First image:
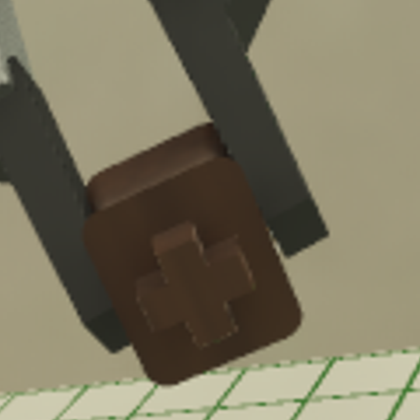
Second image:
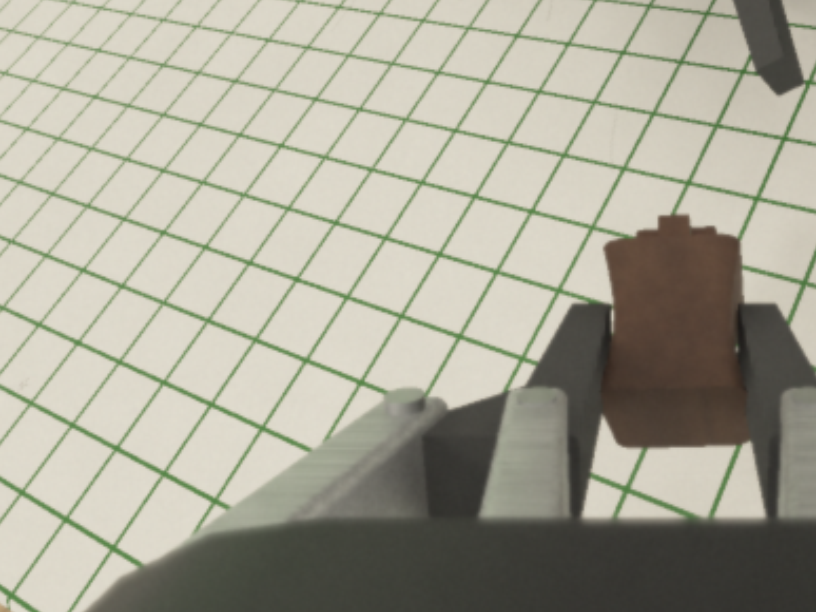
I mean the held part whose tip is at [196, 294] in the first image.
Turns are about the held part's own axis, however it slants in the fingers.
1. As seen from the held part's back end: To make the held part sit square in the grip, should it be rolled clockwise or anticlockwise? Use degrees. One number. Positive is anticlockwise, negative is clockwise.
-6
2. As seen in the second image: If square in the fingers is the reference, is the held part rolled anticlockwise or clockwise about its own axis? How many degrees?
Anticlockwise, 6°
